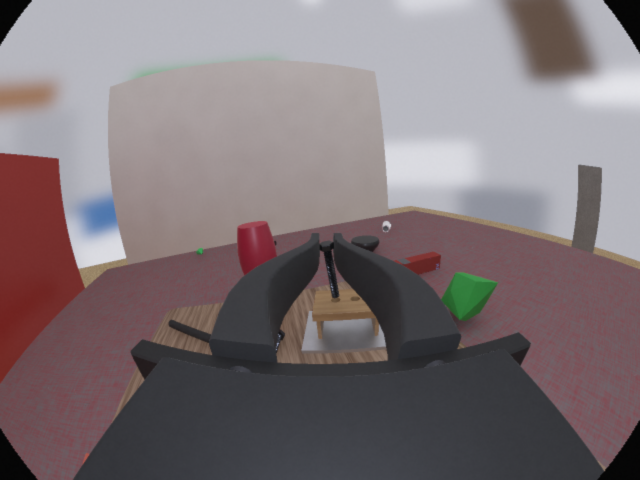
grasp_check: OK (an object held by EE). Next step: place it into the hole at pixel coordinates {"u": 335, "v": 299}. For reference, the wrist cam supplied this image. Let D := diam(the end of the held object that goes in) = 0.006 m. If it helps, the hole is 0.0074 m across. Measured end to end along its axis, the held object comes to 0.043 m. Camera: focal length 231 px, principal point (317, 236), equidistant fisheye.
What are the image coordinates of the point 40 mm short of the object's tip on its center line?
(326, 247)
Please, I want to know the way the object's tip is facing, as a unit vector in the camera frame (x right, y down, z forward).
[0.18, 0.93, 0.31]
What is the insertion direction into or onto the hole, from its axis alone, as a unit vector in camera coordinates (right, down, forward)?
[0.09, 0.96, 0.26]
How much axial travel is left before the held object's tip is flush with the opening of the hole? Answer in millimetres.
6.5 mm
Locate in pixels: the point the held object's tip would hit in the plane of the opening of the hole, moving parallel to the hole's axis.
(336, 303)
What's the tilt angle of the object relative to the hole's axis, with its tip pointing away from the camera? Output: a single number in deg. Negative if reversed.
3.0
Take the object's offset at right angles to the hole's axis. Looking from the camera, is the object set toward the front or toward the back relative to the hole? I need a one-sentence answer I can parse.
It is set toward the front.
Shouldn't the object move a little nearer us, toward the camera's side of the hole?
No
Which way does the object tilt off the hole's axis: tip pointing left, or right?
Right
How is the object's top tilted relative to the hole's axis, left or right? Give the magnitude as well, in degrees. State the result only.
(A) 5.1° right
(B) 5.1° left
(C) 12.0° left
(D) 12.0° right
B
